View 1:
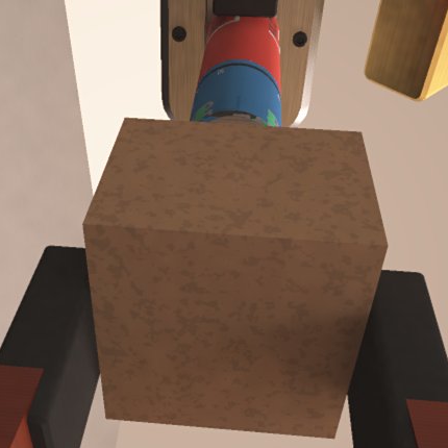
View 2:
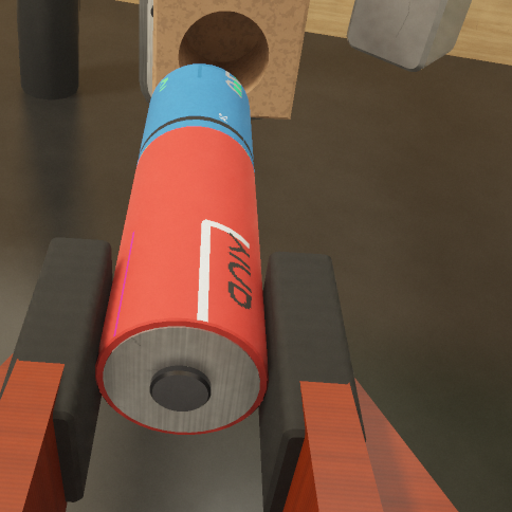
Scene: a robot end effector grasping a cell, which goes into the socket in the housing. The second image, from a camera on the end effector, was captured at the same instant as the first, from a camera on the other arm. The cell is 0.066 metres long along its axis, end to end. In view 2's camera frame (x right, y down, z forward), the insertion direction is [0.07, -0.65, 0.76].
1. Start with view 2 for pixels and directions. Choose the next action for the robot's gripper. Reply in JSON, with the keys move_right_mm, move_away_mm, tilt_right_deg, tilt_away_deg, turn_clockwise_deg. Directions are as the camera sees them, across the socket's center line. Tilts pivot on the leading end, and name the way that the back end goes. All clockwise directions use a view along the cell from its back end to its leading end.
{"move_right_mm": 4.4, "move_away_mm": 0.3, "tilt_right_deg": 0, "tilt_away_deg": 0, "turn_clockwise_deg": 0}
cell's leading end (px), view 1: (232,157)
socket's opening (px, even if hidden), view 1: (224,225)
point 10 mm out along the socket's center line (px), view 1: (228,188)
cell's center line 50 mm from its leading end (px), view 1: (241,55)
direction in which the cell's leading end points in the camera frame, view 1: [-0.09, 0.65, -0.76]
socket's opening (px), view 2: (223,57)
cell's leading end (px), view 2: (199,112)
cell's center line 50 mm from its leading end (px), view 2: (187,290)
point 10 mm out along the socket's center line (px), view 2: (223,76)
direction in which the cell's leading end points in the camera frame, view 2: [0.07, -0.65, 0.76]
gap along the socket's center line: 27.6 mm
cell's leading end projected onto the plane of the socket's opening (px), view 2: (203,56)
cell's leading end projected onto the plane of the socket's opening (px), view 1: (223,248)
